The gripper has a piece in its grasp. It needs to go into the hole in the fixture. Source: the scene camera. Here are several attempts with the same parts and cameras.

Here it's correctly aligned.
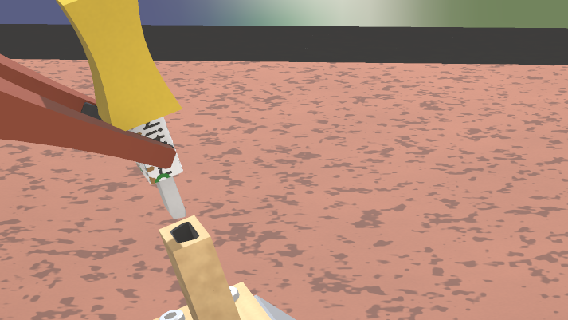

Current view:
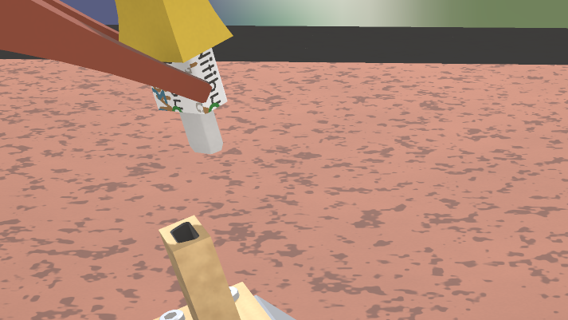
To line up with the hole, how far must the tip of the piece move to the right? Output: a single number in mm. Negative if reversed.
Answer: -10.4
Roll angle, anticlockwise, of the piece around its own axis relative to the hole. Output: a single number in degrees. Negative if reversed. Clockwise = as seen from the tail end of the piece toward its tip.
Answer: 28
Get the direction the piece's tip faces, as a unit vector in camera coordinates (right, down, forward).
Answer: [0.24, 0.87, 0.43]
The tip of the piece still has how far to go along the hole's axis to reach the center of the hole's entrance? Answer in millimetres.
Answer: 12.1 mm

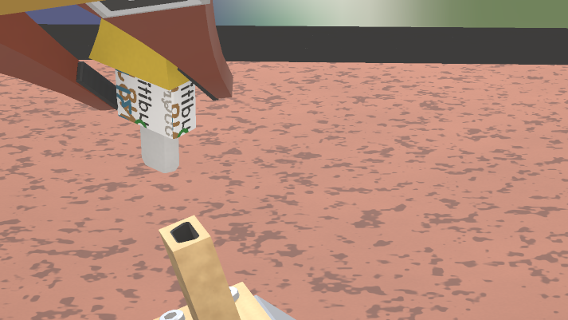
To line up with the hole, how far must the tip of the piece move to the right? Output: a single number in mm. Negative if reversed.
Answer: 0.1
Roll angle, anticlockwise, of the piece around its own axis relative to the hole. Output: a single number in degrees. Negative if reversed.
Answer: 32
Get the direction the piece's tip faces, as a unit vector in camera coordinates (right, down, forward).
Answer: [-0.04, 0.83, 0.56]
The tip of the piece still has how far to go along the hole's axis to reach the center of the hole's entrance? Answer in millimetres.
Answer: 15.4 mm

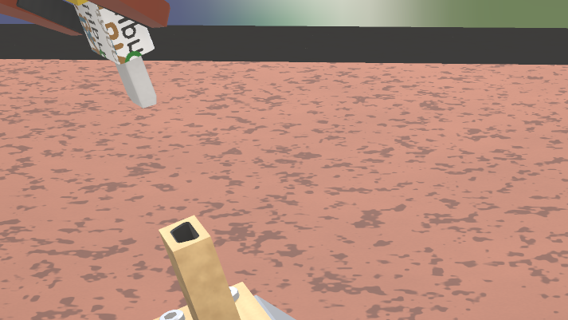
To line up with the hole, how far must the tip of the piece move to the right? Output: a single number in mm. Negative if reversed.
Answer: -1.5
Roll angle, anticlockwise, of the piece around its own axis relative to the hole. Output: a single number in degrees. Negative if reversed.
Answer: 9
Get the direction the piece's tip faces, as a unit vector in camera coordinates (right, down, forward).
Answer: [0.28, 0.84, 0.47]
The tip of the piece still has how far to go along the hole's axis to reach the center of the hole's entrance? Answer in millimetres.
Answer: 33.8 mm

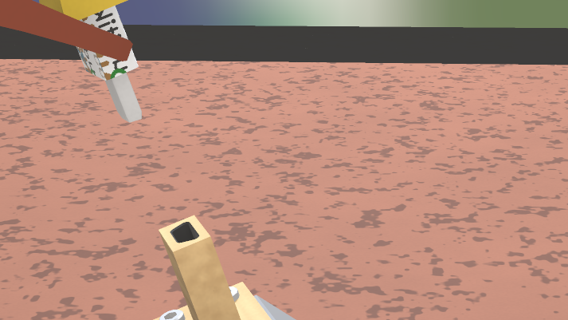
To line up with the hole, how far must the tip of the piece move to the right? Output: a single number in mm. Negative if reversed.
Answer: 1.8
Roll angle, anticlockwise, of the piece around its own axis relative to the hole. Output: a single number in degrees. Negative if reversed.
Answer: 7
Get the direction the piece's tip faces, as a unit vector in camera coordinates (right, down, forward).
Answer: [0.30, 0.87, 0.40]
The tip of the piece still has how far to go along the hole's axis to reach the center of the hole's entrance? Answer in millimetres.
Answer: 27.0 mm
